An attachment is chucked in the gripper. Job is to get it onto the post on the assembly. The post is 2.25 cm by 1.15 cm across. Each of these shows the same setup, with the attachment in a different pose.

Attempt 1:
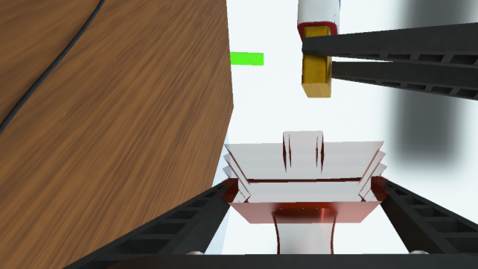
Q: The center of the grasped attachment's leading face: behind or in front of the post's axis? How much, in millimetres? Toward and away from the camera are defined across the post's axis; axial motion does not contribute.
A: 1 mm in front
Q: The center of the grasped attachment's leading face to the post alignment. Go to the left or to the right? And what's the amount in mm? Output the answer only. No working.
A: 5 mm right
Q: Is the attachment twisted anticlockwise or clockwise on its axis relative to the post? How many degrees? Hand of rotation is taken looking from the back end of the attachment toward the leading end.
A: 8° clockwise
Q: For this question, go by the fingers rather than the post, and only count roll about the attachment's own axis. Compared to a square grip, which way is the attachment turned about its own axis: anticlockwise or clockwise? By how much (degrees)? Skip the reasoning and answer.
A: 0°
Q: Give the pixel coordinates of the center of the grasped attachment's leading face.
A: (303,142)
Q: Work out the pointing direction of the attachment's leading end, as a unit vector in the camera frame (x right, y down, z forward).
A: [0.00, -0.93, 0.35]

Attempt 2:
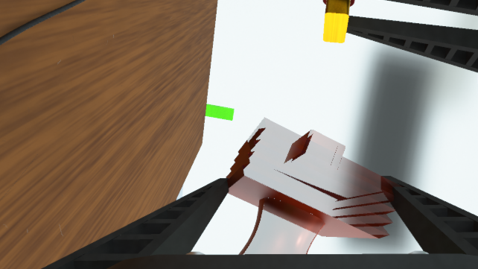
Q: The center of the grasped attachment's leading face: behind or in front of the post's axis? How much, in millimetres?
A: 0 mm
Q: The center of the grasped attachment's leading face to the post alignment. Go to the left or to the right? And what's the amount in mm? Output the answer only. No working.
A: 2 mm right
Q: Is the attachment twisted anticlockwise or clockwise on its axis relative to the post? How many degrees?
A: 21° clockwise
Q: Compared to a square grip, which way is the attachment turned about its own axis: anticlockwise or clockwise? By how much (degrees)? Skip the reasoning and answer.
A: 21° clockwise
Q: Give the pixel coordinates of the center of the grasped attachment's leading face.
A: (317,145)
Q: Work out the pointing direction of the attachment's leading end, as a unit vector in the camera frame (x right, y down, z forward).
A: [0.37, -0.87, 0.33]

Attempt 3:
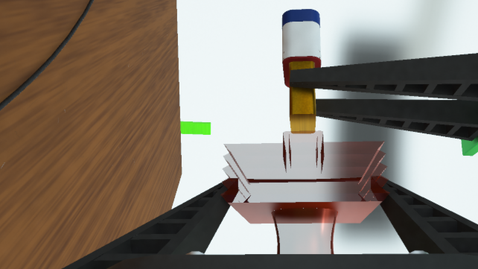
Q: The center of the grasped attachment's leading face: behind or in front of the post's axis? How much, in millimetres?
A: 0 mm
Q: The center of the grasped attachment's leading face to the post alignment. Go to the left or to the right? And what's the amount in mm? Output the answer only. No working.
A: 0 mm
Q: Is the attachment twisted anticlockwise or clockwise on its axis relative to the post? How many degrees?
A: 0°
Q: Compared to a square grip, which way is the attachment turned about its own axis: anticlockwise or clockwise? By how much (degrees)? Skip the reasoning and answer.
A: 0°
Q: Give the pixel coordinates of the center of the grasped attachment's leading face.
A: (303,142)
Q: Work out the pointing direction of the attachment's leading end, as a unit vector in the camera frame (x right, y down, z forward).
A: [0.00, -0.93, 0.35]

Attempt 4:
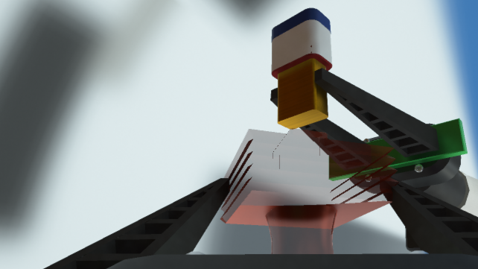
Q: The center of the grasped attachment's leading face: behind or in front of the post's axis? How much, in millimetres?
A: 0 mm
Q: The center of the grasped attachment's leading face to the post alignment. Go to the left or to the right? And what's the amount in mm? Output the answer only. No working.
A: 2 mm right
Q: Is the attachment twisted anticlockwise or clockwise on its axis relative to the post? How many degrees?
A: 32° anticlockwise
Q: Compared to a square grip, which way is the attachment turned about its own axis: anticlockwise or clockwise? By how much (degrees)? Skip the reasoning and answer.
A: 21° clockwise
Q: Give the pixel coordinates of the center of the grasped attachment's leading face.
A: (298,143)
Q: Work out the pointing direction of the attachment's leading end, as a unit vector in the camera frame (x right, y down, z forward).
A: [-0.01, -0.91, 0.42]

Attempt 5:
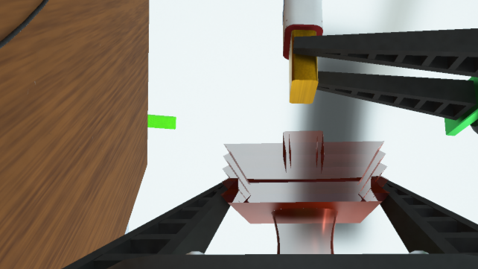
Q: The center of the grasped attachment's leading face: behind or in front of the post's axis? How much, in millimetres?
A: 3 mm behind
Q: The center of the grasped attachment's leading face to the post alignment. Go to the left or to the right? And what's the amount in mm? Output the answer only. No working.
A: 0 mm
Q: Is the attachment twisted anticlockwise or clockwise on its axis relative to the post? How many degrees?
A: 6° anticlockwise
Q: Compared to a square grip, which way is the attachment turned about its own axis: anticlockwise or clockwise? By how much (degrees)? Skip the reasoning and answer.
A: 0°
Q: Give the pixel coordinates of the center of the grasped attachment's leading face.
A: (303,142)
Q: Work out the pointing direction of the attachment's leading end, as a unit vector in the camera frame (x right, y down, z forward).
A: [0.00, -0.93, 0.35]

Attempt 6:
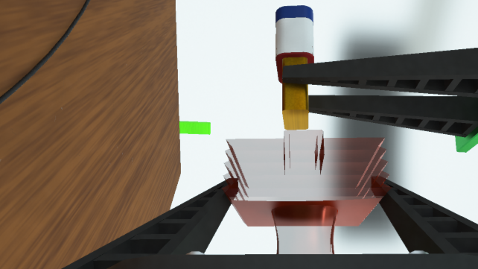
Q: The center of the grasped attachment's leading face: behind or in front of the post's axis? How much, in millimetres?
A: 1 mm behind
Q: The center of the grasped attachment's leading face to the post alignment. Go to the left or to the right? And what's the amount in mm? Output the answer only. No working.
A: 3 mm left
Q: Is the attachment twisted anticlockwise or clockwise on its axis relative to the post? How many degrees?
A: 2° clockwise
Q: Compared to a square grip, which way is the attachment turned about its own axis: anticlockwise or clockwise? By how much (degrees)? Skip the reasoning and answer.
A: 2° clockwise
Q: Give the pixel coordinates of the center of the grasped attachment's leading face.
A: (302,142)
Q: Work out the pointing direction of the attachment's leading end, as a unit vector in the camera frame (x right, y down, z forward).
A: [0.00, -0.91, 0.41]

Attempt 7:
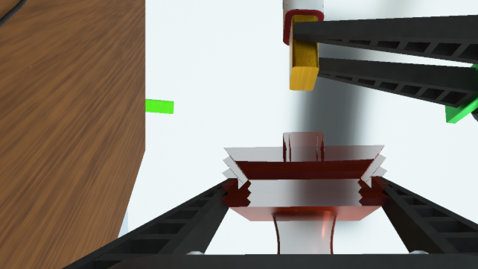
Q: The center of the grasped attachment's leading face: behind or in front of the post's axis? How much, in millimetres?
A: 5 mm behind
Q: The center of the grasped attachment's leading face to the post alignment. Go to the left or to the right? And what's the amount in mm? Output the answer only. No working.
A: 0 mm
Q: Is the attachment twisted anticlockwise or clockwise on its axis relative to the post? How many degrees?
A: 6° anticlockwise
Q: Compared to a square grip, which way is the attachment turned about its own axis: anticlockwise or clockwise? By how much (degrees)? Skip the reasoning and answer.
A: 0°
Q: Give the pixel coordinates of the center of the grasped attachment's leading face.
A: (303,141)
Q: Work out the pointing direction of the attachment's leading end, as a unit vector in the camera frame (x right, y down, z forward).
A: [0.00, -0.95, 0.31]

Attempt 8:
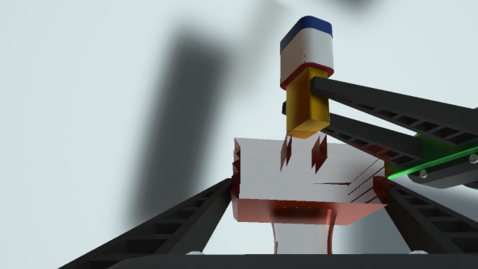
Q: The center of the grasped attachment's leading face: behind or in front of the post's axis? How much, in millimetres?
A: 4 mm in front
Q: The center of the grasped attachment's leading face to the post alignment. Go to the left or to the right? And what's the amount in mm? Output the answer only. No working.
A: 2 mm right
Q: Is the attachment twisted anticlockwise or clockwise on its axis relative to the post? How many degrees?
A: 21° anticlockwise
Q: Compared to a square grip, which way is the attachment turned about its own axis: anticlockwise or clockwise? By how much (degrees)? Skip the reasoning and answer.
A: 10° clockwise
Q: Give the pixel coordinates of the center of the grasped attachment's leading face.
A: (302,142)
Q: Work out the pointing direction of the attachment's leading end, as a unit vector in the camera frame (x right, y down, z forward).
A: [0.02, -0.93, 0.36]
